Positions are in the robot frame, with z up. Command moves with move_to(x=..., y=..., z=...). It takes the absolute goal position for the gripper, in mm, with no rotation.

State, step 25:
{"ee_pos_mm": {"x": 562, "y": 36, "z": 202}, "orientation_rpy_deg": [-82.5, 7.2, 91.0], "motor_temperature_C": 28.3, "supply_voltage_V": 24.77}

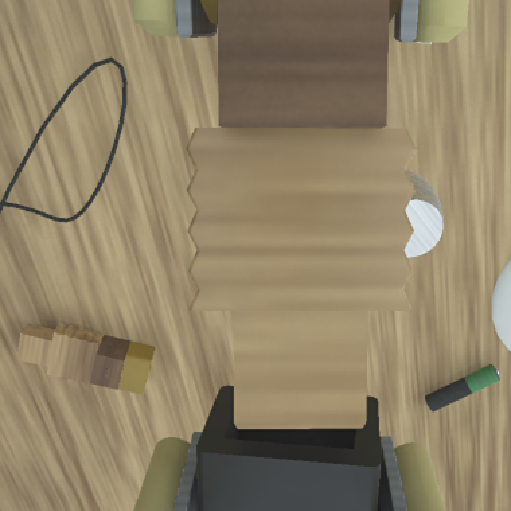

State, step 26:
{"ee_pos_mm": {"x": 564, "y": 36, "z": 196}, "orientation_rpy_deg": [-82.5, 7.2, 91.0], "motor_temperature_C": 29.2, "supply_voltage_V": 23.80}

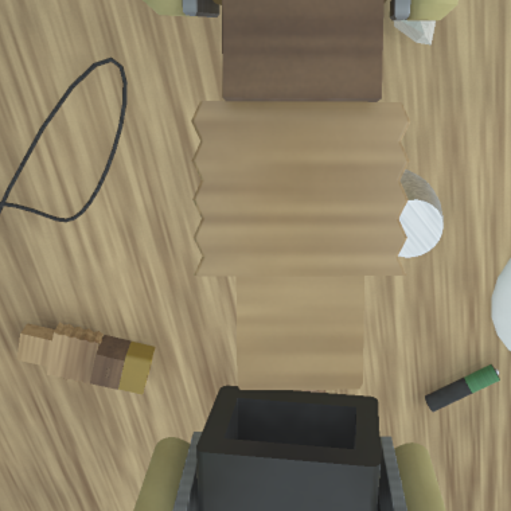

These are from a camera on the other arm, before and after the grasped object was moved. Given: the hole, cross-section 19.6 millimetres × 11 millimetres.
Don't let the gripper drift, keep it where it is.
move_to(x=564, y=36, z=196)
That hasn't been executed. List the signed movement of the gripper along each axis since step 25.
{"x": 2, "y": 0, "z": -6}
